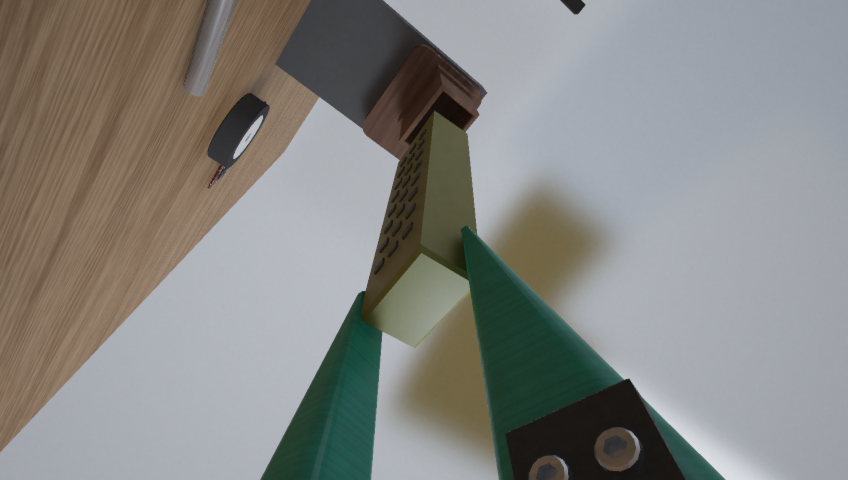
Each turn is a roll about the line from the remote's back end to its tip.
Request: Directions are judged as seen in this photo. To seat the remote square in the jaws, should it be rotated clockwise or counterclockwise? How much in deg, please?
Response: Clockwise, 19.8 degrees
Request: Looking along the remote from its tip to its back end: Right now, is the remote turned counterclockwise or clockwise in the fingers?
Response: Clockwise
